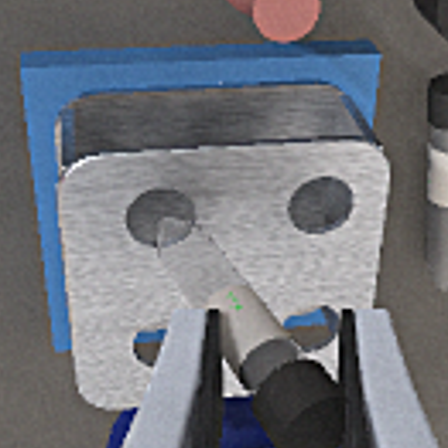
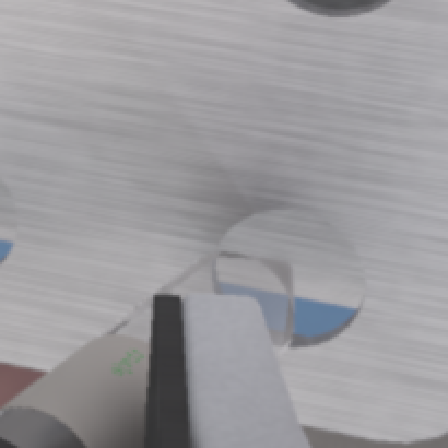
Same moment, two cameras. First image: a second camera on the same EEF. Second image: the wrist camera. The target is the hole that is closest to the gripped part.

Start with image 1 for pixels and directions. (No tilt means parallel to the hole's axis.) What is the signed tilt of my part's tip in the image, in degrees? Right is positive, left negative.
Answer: -15°
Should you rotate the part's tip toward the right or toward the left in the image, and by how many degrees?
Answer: Toward the right, 15°
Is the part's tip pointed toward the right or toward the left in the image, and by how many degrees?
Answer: Toward the left, 15°
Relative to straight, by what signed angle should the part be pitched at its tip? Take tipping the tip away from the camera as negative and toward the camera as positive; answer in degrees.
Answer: -3°
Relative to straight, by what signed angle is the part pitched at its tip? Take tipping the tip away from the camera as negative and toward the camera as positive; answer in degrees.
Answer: +3°
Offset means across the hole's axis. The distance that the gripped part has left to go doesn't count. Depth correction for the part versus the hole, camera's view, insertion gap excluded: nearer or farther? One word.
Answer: nearer
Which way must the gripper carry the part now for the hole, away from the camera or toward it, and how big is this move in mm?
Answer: Toward the camera, 1.0 mm.
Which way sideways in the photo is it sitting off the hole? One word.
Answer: right
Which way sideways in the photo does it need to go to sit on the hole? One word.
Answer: left
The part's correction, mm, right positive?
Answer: -0.7 mm
